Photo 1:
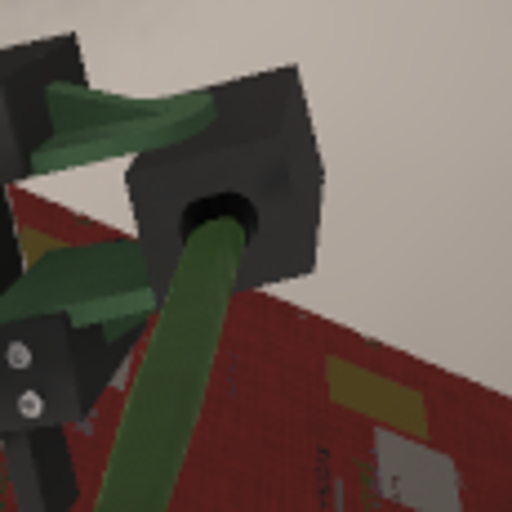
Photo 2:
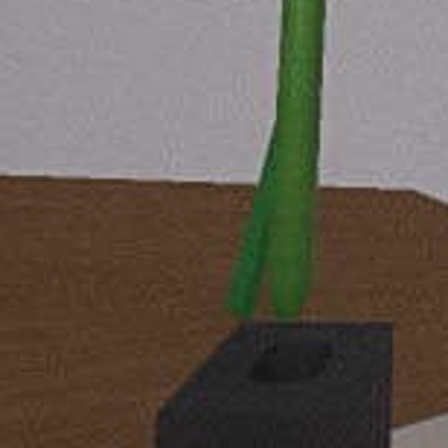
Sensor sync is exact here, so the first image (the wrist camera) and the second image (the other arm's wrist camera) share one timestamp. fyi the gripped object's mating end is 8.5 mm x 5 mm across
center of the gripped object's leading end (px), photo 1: (220, 228)
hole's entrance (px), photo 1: (218, 224)
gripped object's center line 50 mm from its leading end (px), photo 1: (149, 448)
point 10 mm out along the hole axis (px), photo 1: (208, 254)
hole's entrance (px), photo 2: (293, 360)
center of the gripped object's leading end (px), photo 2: (289, 313)
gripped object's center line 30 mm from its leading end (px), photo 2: (301, 73)
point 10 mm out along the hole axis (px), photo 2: (297, 273)
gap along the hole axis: 5 mm
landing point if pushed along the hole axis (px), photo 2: (287, 355)
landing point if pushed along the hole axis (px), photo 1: (225, 214)
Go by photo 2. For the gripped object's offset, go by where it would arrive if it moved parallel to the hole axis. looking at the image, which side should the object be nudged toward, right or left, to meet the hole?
right
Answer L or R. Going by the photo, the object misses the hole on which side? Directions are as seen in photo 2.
L
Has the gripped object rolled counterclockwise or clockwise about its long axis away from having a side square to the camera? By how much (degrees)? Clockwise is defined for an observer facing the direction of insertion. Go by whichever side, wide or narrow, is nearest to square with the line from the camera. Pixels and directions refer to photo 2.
clockwise, 14.8 deg
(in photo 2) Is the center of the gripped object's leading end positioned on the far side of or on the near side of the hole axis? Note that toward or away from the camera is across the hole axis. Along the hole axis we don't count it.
far side
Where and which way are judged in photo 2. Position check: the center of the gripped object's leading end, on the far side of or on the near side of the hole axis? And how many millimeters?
far side, 2 mm
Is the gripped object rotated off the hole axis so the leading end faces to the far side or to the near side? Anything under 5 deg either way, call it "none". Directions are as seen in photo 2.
none
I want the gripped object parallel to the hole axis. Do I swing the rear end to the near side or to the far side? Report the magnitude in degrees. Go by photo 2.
0.0 deg
